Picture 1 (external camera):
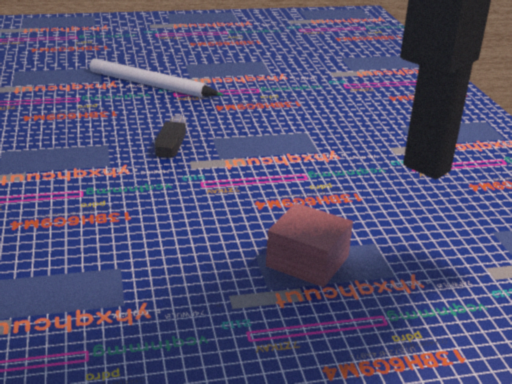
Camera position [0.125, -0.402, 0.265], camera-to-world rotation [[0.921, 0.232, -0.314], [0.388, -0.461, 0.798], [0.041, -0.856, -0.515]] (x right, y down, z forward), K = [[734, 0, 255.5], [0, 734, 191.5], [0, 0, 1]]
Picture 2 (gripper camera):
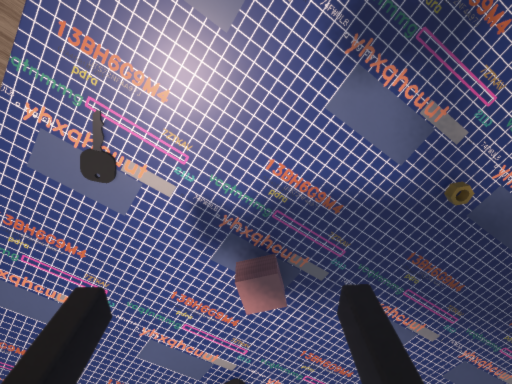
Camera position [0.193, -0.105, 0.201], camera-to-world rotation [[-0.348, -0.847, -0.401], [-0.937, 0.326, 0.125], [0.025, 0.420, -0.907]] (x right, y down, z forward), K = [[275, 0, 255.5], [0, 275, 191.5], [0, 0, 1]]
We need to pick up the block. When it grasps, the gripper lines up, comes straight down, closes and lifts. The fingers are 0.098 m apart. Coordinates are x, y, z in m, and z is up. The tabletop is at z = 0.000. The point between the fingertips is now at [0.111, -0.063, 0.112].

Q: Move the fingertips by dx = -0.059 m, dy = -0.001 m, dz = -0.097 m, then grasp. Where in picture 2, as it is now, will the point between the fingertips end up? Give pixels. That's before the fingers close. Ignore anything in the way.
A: [262, 257]

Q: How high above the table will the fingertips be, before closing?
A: 0.015 m

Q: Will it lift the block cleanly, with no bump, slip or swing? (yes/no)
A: no

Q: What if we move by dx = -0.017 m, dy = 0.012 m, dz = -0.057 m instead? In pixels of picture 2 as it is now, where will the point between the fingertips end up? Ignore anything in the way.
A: [225, 255]

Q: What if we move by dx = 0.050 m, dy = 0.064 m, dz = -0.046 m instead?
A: [85, 201]

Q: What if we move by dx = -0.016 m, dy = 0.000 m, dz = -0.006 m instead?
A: [239, 313]
